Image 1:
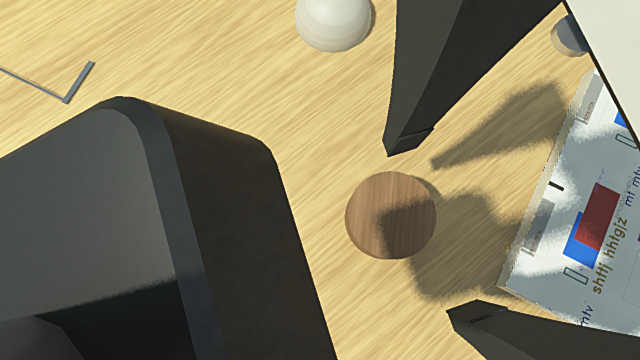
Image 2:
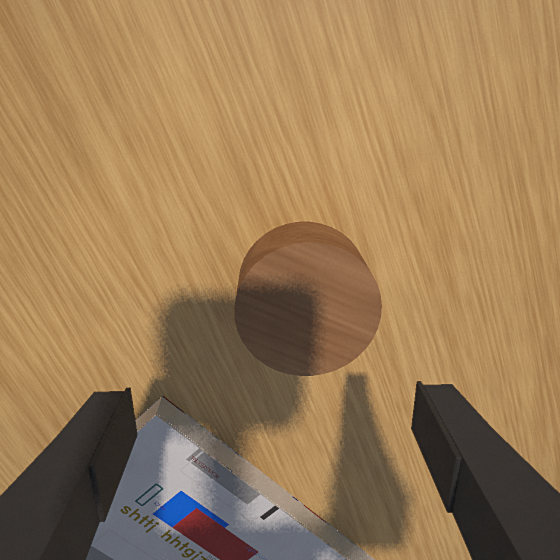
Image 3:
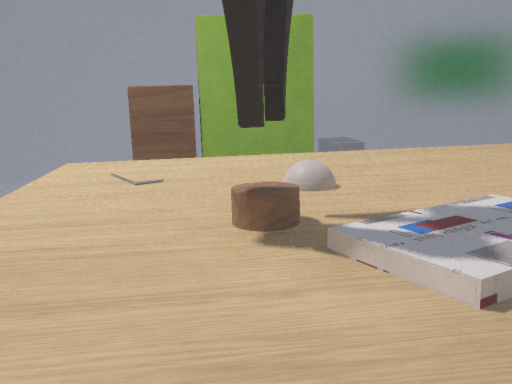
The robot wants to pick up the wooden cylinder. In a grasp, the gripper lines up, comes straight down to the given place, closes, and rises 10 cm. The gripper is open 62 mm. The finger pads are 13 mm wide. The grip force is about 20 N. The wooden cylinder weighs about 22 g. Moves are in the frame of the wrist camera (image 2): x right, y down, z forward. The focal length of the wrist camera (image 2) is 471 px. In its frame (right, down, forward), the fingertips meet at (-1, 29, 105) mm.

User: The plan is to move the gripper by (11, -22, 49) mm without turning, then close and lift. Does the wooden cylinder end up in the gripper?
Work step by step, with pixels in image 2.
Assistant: Open fingertips: (215, 302) and (405, 299)
Their height above the table: 12 mm
Way in: clear.
The fingers overlap it by 11 mm from their tips.
Width at the pads: 44 mm
Once gripped, the pads press on it head-on.
Weight: about 22 g
Center of mass: (305, 297), 1 mm horizontally from the middle of where it's gripped
The pads can hold that.
Answer: Yes

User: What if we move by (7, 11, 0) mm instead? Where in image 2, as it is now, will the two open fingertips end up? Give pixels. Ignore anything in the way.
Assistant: (164, 460) and (442, 454)

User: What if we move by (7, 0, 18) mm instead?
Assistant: (183, 391) and (420, 386)

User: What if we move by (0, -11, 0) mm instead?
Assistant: (134, 363) and (413, 357)

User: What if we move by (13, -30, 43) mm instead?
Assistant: (219, 278) and (417, 274)
